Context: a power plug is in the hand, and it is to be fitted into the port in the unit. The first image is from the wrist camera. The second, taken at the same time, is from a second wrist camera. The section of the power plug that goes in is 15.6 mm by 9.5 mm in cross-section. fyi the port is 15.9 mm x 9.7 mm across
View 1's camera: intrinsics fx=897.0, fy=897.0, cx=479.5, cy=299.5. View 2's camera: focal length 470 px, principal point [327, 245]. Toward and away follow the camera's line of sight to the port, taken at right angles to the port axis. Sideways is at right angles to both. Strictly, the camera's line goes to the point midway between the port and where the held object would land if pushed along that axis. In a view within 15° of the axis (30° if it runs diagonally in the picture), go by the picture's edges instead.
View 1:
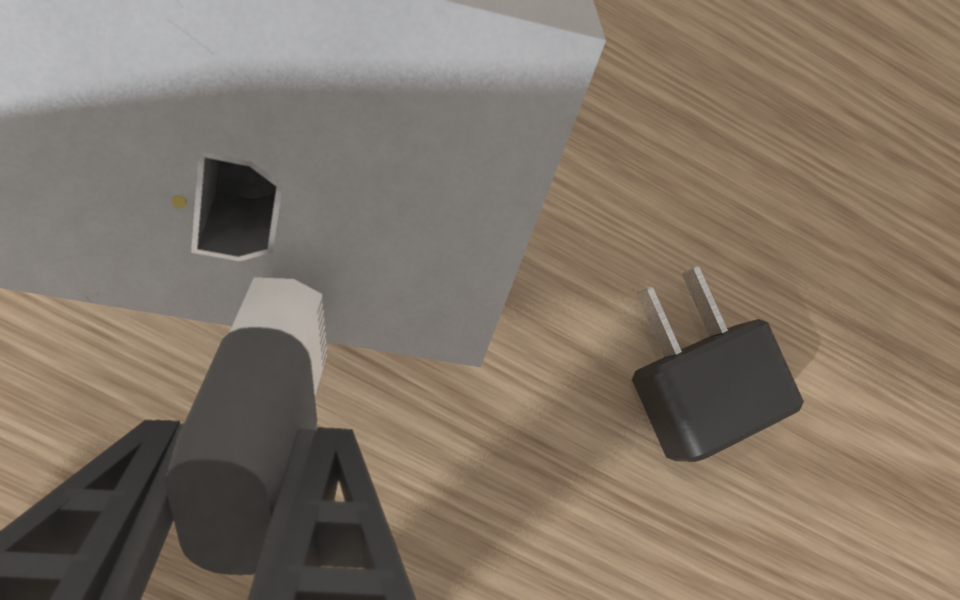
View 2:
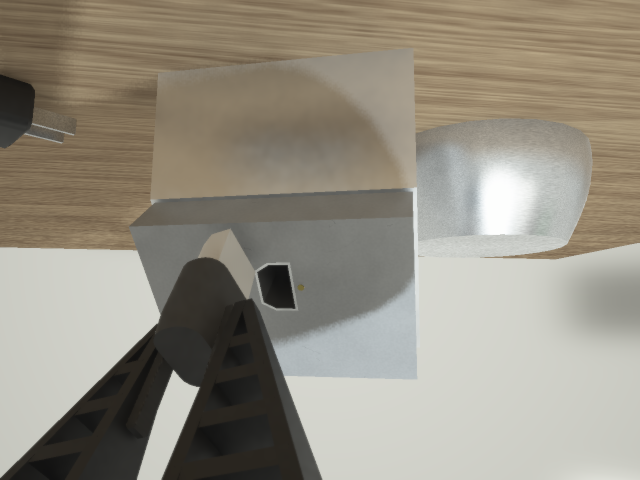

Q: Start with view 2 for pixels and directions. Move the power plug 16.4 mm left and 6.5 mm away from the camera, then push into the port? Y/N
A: No. That move goes the wrong way. Swing the power plug's rear end 8° left, pivoting on its leading end. Roll it 14° clockwise, as seen from its rear end. Move the power plug 16.4 mm right and 6.5 mm away from the camera. Then guide it straight in.
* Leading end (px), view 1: [292, 322]
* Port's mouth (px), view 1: [236, 211]
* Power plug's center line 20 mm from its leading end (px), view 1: [260, 414]
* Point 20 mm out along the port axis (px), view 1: [208, 308]
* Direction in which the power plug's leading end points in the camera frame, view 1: [0.04, -0.57, 0.82]
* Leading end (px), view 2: [228, 255]
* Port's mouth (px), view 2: [276, 287]
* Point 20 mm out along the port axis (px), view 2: [257, 331]
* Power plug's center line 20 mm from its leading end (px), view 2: [211, 303]
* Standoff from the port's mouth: 4.8 mm
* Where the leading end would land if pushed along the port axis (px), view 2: [233, 246]
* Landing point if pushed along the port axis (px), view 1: [296, 300]
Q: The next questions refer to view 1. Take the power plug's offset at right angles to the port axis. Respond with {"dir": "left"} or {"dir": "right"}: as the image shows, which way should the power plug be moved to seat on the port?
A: {"dir": "left"}
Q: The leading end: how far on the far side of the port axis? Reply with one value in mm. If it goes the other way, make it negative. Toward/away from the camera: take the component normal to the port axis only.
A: 13.8
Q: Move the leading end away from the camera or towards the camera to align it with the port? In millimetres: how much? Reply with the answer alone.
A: 13.8 mm towards
